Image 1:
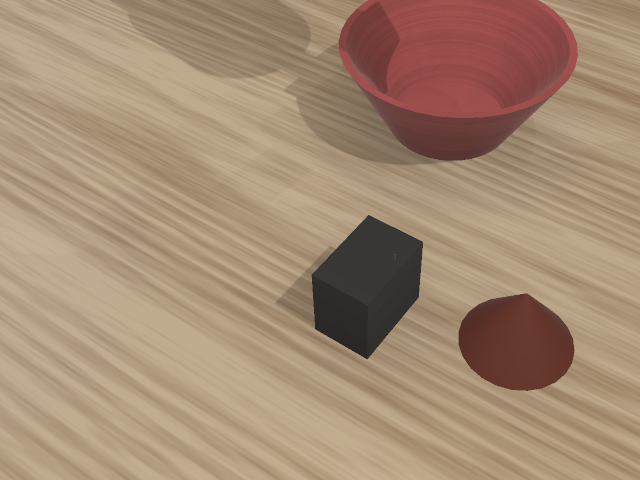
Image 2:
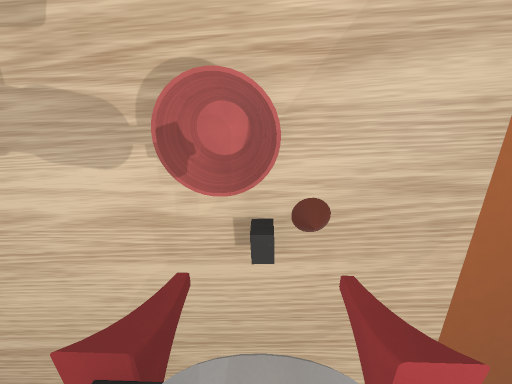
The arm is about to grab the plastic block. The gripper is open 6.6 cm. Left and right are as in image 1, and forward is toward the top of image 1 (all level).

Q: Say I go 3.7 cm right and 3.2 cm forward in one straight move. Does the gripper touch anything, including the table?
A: No.
